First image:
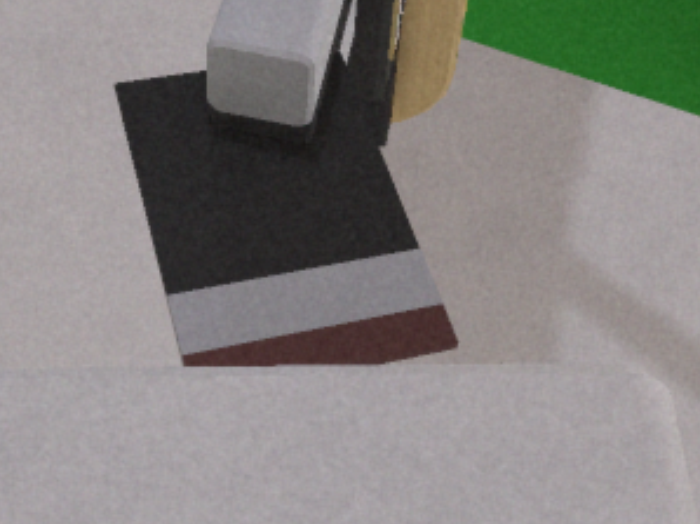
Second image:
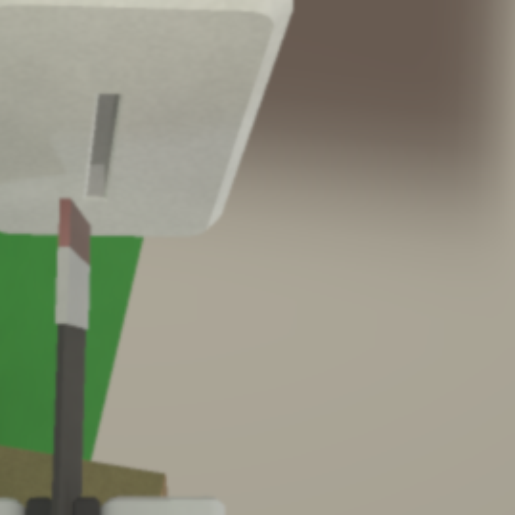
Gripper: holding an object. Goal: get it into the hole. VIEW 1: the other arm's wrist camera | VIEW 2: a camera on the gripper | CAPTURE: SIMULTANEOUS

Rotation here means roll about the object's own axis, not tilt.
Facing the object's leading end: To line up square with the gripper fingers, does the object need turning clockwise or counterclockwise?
Counterclockwise

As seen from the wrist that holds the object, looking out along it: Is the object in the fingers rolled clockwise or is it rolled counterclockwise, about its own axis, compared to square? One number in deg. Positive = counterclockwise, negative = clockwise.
5

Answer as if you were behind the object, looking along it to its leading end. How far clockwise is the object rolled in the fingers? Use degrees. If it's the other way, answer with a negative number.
-5
